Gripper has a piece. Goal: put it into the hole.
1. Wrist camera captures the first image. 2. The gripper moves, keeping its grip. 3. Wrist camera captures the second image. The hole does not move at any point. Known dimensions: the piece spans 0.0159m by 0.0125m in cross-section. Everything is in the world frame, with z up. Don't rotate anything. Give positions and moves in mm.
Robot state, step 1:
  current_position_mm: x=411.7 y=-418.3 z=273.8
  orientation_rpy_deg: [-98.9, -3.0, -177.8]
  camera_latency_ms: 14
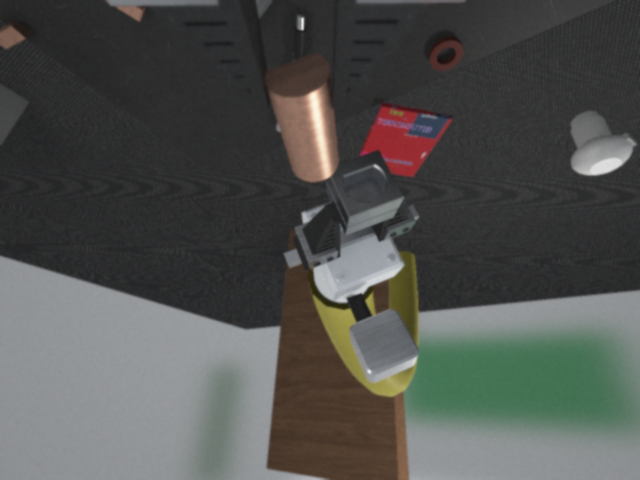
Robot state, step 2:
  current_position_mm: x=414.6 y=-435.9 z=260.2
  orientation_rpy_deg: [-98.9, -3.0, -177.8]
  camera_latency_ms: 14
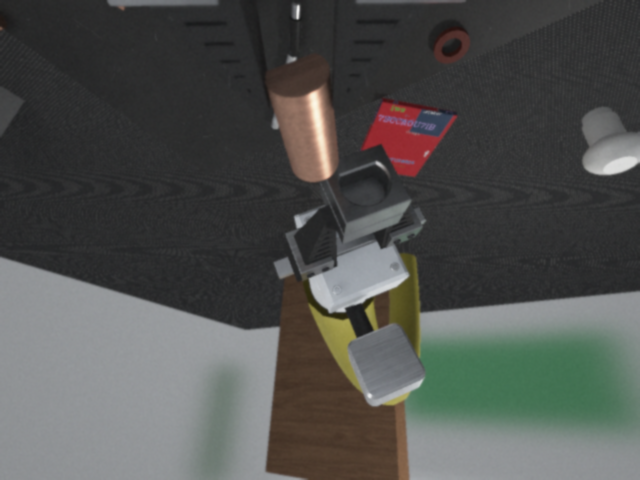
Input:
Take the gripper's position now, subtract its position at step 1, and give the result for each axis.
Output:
x=2.9 y=-17.6 z=-13.6

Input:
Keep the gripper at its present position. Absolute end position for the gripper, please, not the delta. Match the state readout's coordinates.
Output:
x=414.6 y=-435.9 z=260.2
